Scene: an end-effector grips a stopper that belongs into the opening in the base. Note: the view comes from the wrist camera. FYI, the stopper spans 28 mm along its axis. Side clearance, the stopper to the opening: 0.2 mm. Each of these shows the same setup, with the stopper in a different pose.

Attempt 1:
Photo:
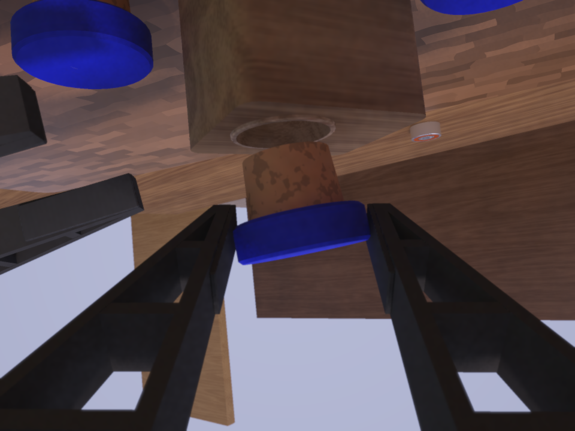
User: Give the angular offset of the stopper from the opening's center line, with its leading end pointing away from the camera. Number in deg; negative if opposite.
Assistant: 1
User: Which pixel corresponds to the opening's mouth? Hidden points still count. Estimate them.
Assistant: [283, 135]
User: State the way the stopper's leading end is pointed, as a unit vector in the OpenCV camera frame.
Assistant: [-0.20, -0.97, 0.11]

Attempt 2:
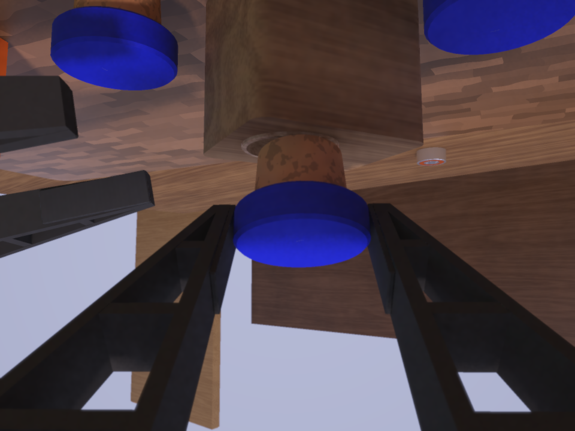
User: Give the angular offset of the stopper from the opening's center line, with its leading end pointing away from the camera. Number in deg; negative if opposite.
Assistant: 19
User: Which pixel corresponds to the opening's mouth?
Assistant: [290, 149]
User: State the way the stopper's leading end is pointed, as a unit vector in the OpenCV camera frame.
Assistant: [-0.01, -0.90, 0.43]

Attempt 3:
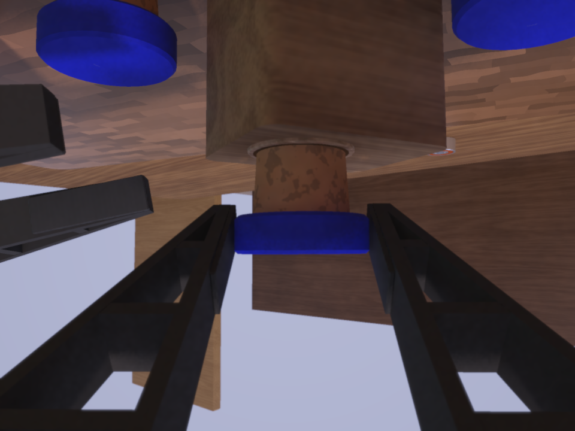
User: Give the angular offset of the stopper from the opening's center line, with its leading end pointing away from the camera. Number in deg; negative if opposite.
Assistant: 0
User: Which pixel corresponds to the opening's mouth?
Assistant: [300, 154]
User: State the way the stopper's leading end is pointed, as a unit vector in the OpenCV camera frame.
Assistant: [-0.01, -1.00, 0.08]

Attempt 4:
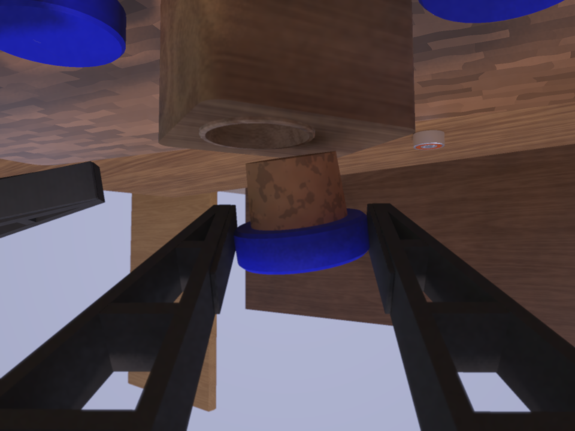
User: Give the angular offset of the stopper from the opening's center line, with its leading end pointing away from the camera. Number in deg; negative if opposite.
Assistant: -12
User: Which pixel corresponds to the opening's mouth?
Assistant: [257, 137]
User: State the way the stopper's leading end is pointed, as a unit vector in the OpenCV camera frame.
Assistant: [-0.14, -0.98, -0.14]

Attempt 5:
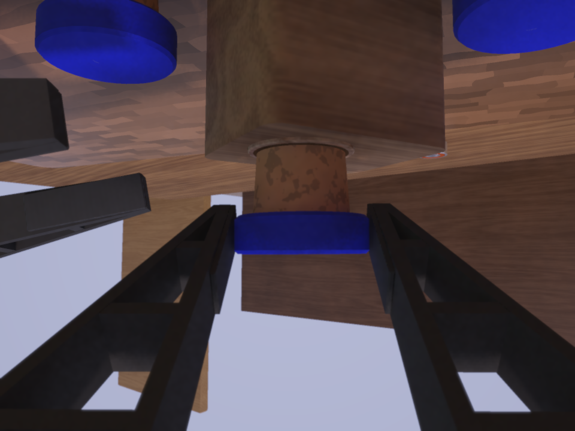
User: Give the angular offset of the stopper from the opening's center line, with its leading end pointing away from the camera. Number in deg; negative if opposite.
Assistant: 0
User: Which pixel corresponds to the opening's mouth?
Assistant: [300, 154]
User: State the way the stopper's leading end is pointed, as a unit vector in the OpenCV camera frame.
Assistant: [-0.01, -1.00, 0.08]

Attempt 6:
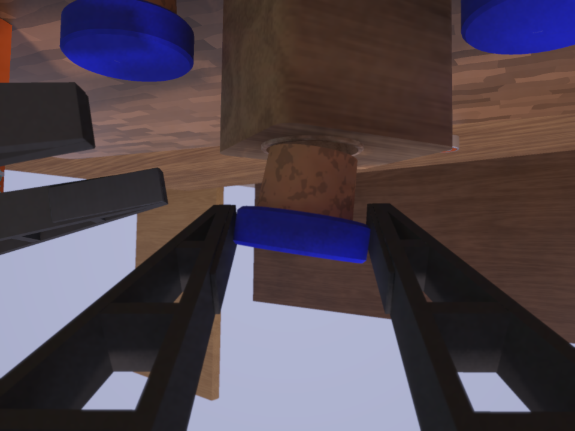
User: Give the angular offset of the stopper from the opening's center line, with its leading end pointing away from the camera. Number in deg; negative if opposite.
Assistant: 1
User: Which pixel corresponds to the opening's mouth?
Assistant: [312, 151]
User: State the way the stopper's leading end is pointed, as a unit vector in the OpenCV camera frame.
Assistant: [0.15, -0.99, 0.06]

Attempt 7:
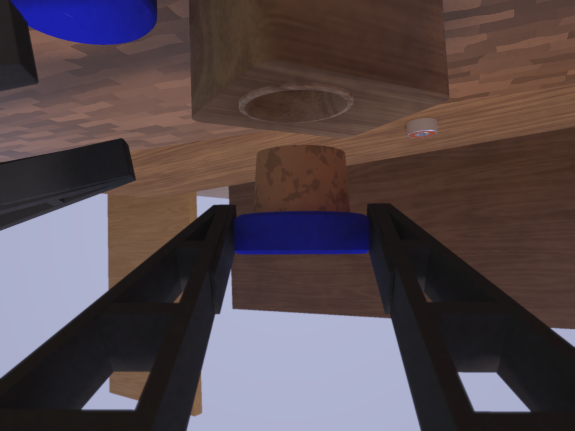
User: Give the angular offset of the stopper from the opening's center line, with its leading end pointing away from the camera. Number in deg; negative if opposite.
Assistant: 0
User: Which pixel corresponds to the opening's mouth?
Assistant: [295, 107]
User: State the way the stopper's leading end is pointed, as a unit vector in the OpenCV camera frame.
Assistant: [-0.01, -1.00, 0.08]

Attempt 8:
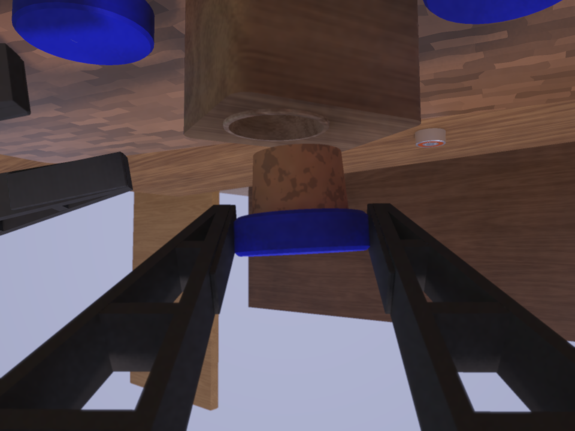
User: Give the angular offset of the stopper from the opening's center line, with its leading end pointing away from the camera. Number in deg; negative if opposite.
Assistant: 1
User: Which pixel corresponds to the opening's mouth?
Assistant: [276, 128]
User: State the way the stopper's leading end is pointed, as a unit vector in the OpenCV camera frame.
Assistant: [-0.05, -0.99, 0.10]
